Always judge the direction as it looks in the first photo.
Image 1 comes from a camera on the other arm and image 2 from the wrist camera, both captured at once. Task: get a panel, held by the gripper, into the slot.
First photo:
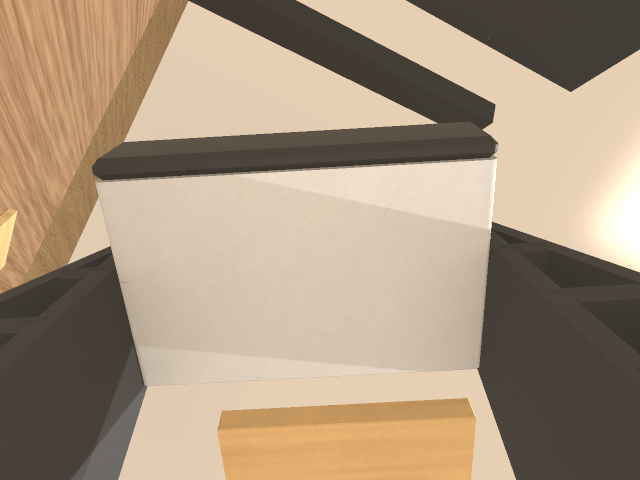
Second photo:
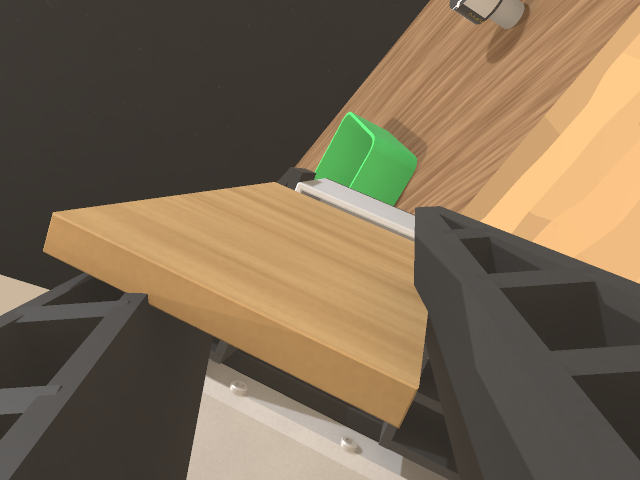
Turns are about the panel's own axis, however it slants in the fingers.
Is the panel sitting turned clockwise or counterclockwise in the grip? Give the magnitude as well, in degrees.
26° counterclockwise

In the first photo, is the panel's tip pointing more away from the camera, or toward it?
toward

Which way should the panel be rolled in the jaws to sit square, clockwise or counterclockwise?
clockwise
